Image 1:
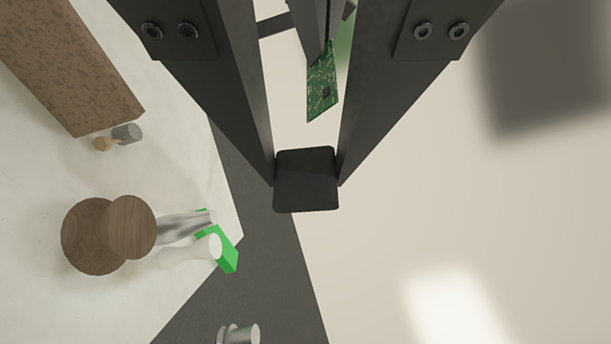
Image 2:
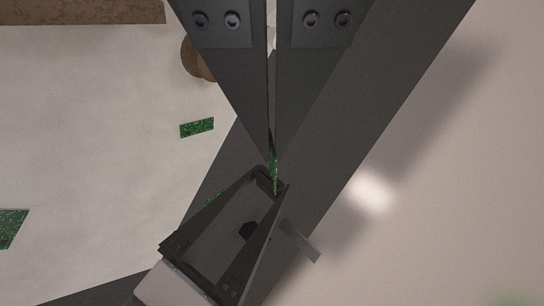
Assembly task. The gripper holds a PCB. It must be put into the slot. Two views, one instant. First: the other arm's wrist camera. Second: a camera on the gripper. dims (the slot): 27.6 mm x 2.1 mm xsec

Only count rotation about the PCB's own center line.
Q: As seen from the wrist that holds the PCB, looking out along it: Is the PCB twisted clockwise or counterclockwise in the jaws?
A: Counterclockwise
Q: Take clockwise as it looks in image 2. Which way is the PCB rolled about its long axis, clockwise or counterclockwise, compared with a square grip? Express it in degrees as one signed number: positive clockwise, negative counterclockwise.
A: -10
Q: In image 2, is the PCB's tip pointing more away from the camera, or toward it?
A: Away
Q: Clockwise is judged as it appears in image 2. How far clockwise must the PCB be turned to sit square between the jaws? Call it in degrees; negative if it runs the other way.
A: +10
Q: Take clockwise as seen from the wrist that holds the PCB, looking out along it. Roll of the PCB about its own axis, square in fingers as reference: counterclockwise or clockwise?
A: Counterclockwise
